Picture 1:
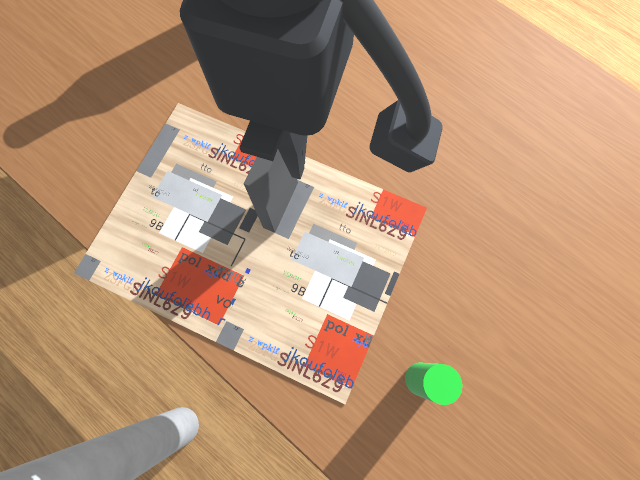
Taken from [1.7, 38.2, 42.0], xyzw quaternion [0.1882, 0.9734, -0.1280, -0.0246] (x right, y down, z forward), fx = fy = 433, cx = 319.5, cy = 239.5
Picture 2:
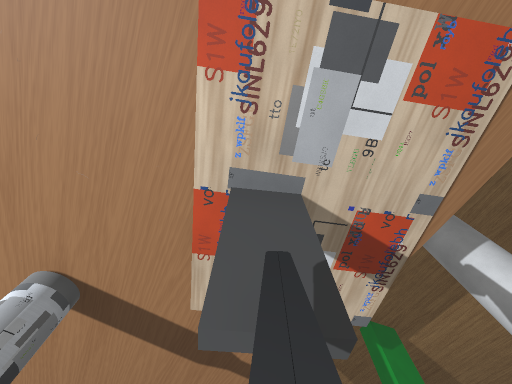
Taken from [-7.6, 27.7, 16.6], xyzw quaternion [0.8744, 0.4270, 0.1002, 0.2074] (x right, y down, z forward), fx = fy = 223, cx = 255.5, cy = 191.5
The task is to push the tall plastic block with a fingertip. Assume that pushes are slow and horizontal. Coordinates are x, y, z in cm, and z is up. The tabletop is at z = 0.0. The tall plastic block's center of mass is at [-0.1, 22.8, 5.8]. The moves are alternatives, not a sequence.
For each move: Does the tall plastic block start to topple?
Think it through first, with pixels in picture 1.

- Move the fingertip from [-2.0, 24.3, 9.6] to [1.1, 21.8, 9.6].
Center of mass: [275, 183]
Path: [298, 174] to [252, 160]
The push is 9.6 cm up, and the edge of the base is 0.7 cm past the center of mass.
Tipping takes table friction over about 0.1, and most tables have more.
Answer: Yes.

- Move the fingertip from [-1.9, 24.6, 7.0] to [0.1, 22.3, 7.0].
Center of mass: [275, 183]
Path: [300, 188] to [268, 173]
The push is 7.0 cm up, and the edge of the base is 0.7 cm past the center of mass.
Tipping takes table friction over about 0.1, and most tables have more.
Answer: Yes.
